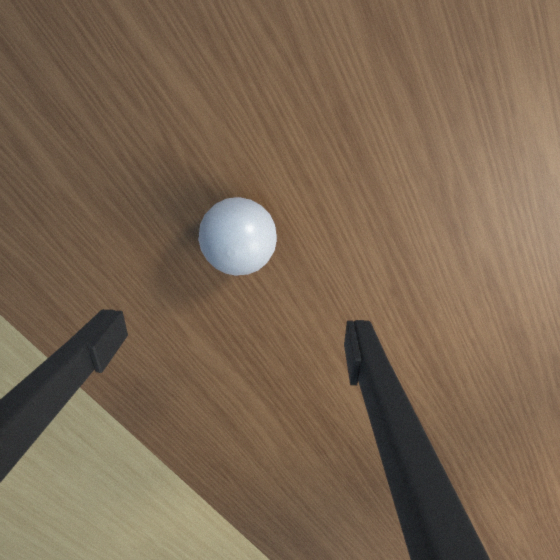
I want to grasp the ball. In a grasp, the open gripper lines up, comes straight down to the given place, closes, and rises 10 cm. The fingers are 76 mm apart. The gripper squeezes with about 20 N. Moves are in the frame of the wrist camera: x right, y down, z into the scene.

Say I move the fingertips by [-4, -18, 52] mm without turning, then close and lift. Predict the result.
It slips out as the fingers close.

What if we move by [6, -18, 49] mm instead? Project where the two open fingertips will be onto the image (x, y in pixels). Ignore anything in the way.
[181, 272] and [339, 278]

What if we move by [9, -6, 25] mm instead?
[172, 300] and [356, 307]
